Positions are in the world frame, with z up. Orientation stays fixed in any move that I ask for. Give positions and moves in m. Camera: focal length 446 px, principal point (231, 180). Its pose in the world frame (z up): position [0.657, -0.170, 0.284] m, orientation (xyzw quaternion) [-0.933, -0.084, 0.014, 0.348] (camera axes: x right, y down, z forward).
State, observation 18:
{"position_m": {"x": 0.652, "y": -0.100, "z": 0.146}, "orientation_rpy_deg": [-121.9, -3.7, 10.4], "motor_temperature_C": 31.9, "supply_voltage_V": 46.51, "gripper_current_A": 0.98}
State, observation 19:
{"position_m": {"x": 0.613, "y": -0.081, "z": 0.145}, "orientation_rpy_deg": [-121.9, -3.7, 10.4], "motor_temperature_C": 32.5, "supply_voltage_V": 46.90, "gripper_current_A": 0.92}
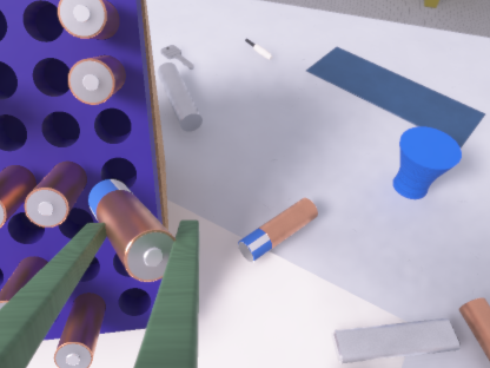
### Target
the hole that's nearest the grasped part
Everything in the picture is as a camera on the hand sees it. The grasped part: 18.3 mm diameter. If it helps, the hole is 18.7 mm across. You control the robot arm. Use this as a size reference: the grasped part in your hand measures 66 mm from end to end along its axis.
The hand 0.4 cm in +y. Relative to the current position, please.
{"x": 0.000, "y": 0.004, "z": 0.000}
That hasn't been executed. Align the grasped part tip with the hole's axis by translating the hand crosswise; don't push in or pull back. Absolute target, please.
{"x": 0.613, "y": -0.081, "z": 0.145}
